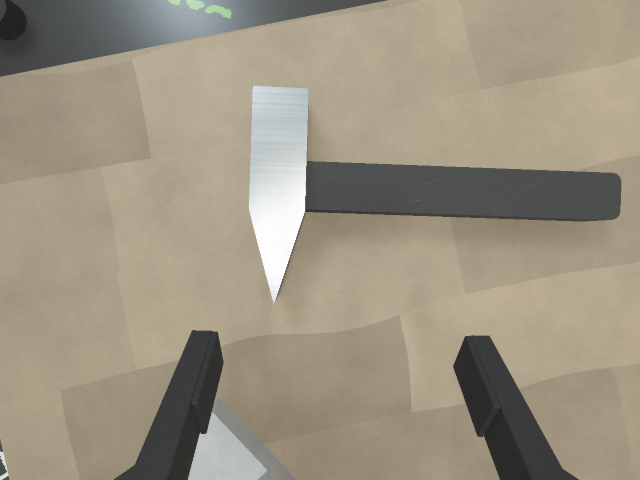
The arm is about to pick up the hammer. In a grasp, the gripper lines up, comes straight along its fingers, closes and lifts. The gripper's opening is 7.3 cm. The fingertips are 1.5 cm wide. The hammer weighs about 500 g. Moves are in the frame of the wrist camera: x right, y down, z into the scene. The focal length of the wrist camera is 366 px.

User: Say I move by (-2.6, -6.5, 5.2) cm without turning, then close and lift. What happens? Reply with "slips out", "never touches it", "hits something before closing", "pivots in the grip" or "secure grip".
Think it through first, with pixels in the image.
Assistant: Open fingertips: (194, 166) and (357, 171)
Their height above the table: 3.9 cm
Way in: clear.
Between the pads: nothing. They close 0.9 cm short of it.
Answer: never touches it
